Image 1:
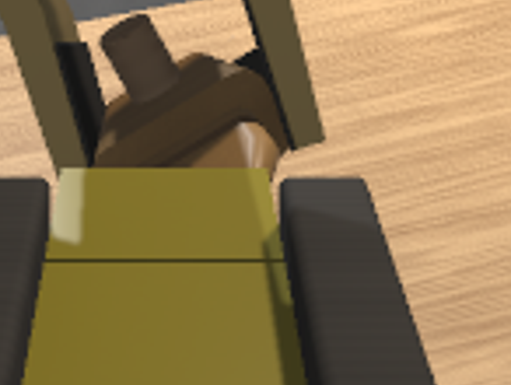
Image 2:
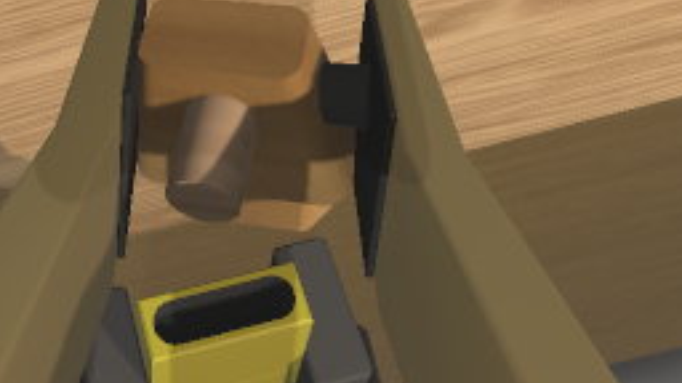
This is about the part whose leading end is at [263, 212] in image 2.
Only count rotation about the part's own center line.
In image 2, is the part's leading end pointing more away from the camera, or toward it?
Away
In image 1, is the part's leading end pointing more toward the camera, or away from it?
Toward
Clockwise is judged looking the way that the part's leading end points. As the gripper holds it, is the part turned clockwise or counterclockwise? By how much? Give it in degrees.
10.0 deg clockwise
